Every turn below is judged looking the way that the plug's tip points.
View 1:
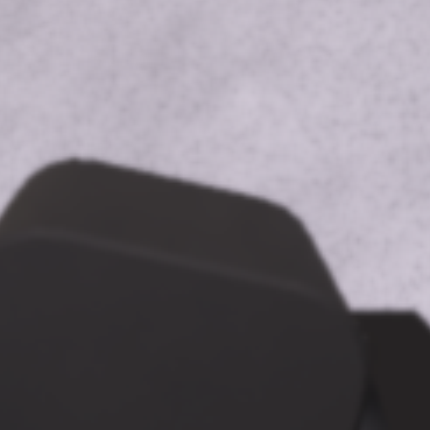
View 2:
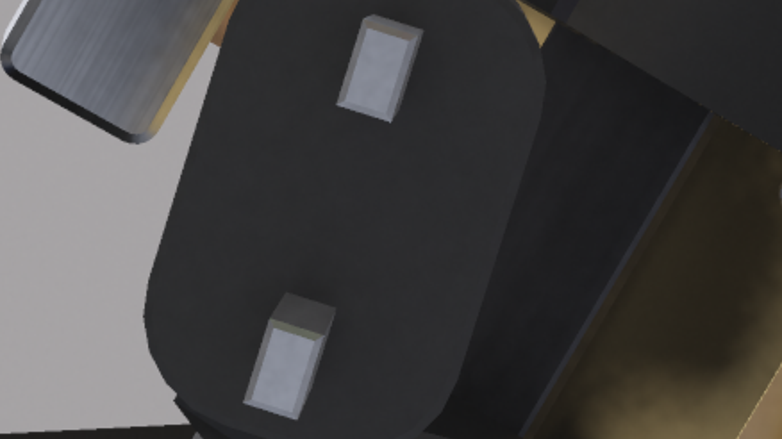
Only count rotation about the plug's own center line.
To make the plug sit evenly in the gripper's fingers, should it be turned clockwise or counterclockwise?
Counterclockwise
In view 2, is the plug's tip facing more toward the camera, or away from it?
Toward
